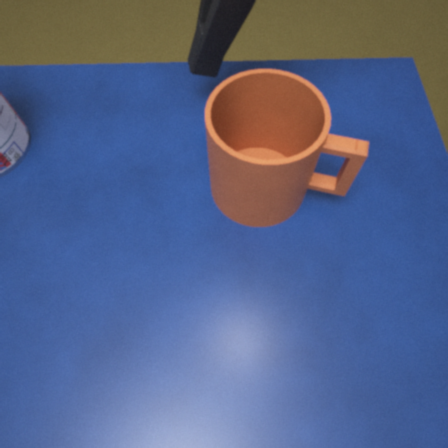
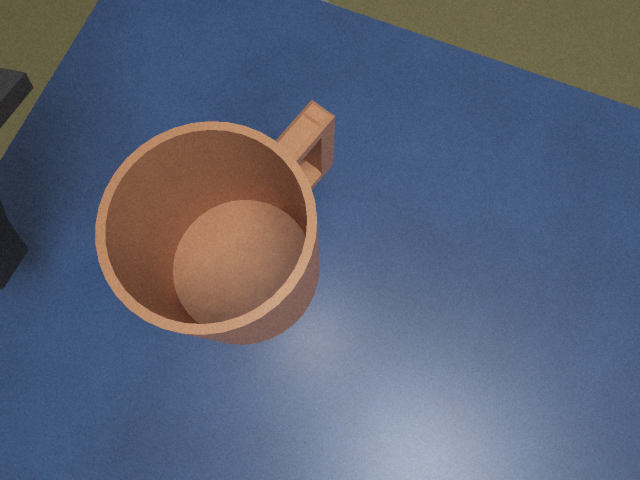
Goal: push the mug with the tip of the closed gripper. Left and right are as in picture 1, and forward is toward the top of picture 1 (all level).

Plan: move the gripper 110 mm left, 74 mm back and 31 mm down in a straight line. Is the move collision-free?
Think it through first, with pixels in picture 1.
Path of the gripper's tip: (202, 68) to (70, 162)
Height above the table: 41 mm to 10 mm
Nothing is in the way.
Answer: Yes.
